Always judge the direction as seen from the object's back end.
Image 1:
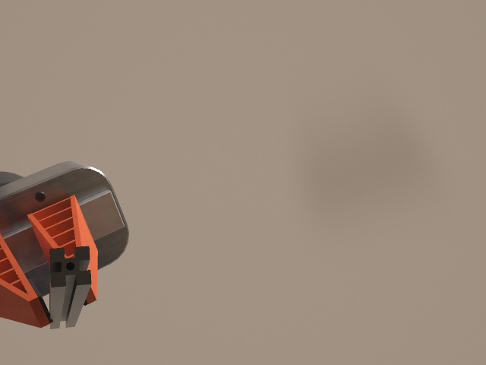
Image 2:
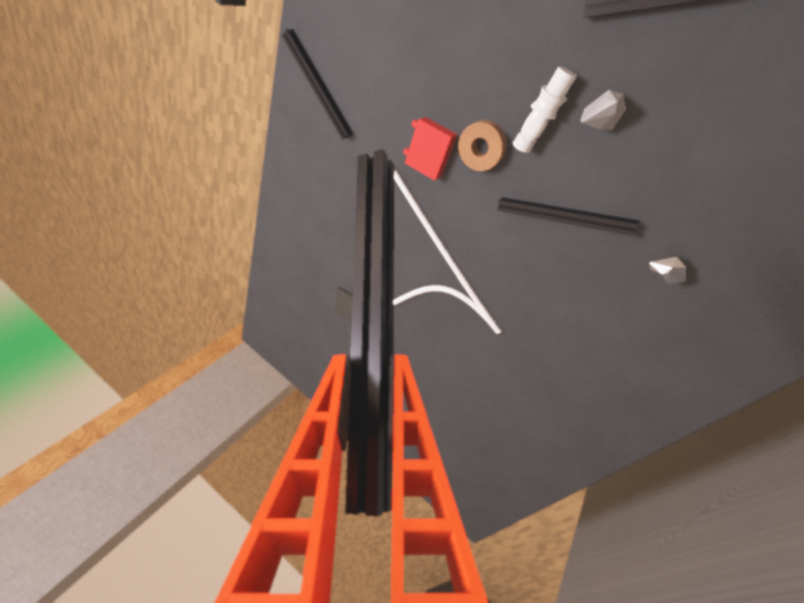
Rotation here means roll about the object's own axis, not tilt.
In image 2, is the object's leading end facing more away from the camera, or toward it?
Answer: away
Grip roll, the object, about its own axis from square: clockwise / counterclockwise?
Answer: counterclockwise
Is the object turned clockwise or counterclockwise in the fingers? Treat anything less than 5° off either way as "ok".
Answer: counterclockwise
